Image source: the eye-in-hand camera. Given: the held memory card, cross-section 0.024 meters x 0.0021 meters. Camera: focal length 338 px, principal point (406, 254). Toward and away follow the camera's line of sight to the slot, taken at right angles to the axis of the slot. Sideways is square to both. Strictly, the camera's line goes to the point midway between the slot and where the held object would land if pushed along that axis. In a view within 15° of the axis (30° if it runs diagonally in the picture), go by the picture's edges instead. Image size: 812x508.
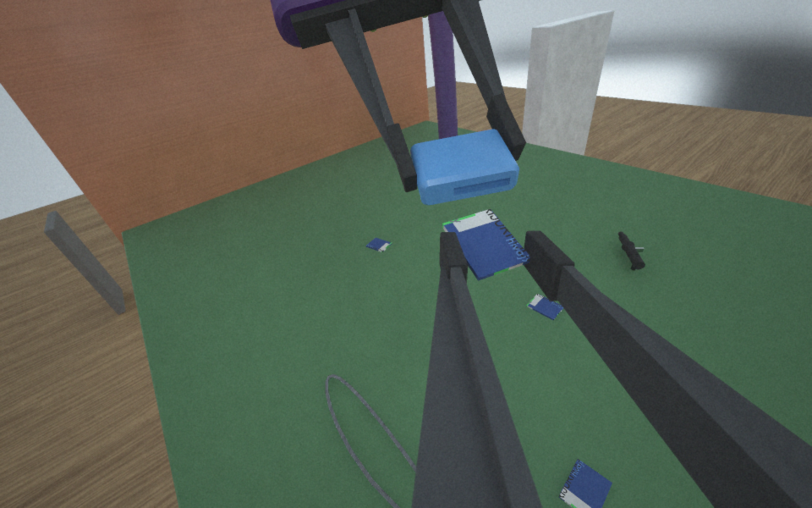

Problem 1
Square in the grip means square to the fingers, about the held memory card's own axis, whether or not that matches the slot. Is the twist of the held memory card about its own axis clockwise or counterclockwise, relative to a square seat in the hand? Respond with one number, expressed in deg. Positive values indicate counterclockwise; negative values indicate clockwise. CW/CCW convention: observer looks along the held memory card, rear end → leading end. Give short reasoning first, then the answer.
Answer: Across its leading end, its midline runs from (442, 224) to (489, 210)
Square in the fingers, that would run from (442, 224) to (489, 210)
So it's rolled about 0°
=> 0

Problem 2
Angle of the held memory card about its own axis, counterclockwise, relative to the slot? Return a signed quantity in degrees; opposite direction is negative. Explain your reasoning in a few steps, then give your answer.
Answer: Across its leading end, its midline runs from (442, 224) to (489, 210)
Matched to the slot, that would run from (442, 226) to (490, 208)
So it's rolled about 6° clockwise
=> -6

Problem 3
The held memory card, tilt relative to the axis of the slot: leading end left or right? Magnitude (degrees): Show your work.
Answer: Leading end at (466, 217)
30 mm back along its center line: (502, 266)
If it were straight, that would be at (486, 271)
The difference has a component of 17.3 px right
At about 2.62 px/mm, that's 17.3 / 2.62 = 6.6 mm
Its rear end leans asin(6.6 / 30) = 13° that way, so its leading end points left
=> 13 degrees left

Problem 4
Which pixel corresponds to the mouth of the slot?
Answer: (481, 186)

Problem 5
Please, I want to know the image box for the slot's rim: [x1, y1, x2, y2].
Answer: [453, 177, 510, 195]

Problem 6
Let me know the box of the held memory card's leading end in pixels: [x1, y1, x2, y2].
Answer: [441, 208, 490, 226]

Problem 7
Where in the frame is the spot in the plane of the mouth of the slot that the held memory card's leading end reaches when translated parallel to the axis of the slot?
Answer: (459, 197)
